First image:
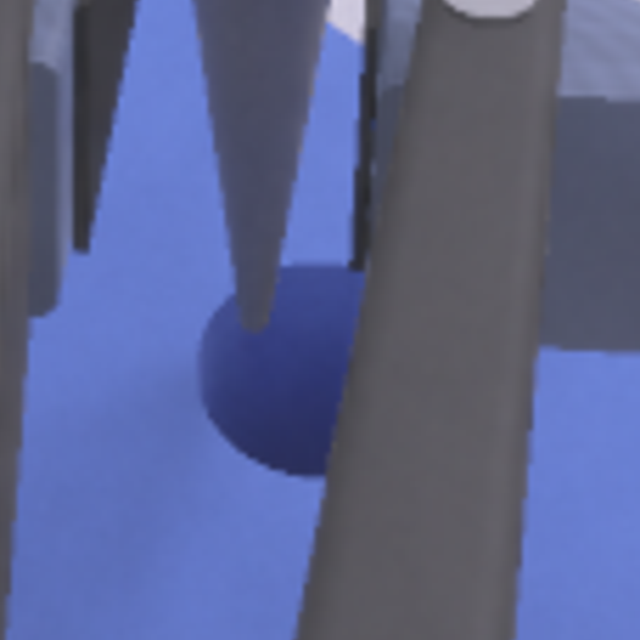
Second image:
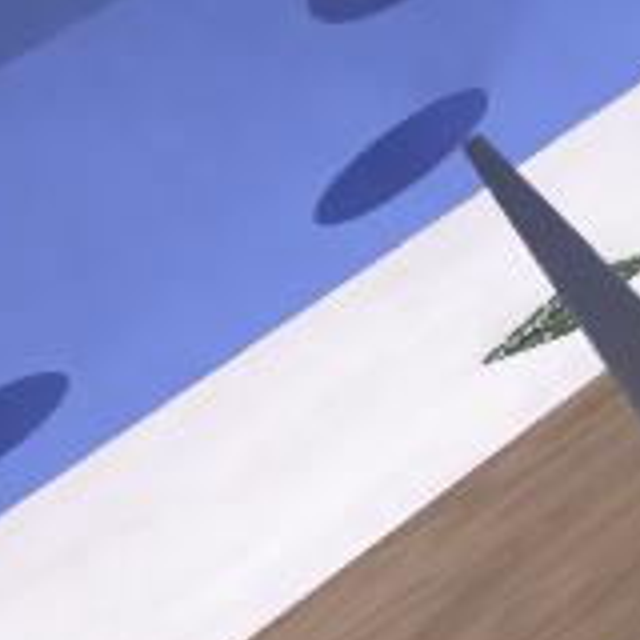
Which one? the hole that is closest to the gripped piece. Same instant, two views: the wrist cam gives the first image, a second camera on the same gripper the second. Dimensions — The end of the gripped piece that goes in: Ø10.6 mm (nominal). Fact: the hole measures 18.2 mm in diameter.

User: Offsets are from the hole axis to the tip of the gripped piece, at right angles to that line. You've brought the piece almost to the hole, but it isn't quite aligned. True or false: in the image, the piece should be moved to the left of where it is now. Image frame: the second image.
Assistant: True
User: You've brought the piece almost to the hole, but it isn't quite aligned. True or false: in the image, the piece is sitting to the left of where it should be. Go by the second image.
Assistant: False
